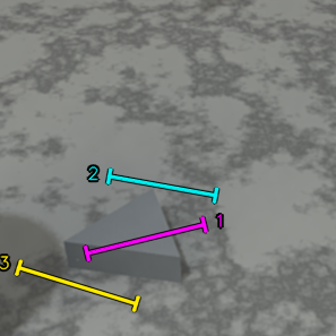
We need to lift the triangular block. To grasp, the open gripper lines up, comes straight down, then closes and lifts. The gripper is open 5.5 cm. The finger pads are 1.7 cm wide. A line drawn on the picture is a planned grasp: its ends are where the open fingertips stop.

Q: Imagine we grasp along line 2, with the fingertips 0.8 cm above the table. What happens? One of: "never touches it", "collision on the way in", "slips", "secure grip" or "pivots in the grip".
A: never touches it
